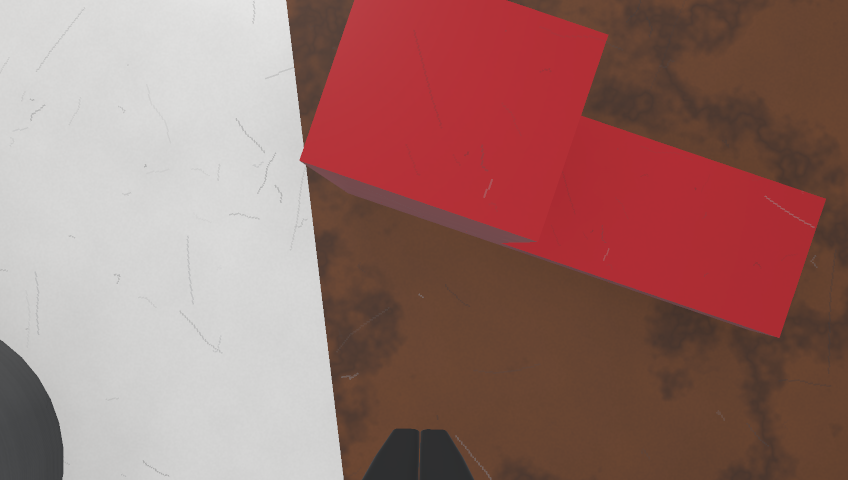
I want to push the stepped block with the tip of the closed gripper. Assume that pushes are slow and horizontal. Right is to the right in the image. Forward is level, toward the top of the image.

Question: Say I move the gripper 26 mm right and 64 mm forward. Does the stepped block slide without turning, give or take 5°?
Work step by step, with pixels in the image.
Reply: The push goes from (419, 440) to (528, 169).
In the image, it goes mostly up.
The center of mass is at (511, 160).
The push's line passes right of the center of mass.
Pushing up, right of the center of mass, turns it counterclockwise.
Answer: No.
